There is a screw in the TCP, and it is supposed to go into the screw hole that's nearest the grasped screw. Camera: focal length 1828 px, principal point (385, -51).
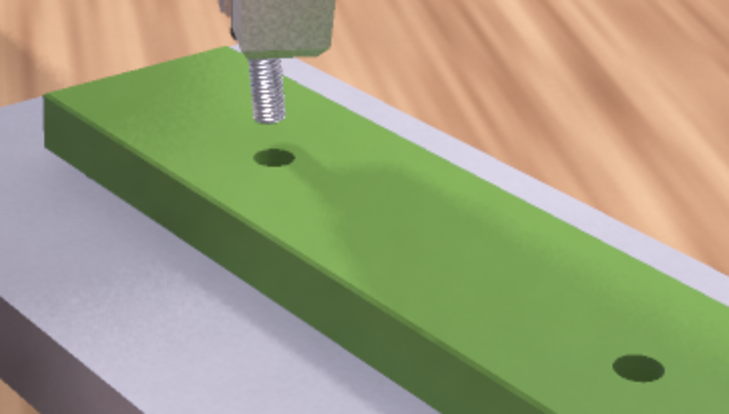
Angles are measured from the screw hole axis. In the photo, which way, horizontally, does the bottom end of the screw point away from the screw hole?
Right

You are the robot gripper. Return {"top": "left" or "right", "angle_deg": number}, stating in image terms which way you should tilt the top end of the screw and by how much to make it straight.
{"top": "right", "angle_deg": 5}

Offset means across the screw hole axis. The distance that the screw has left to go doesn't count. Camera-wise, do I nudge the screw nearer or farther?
nearer

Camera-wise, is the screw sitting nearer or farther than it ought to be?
farther

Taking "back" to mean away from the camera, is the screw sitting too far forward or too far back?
too far back
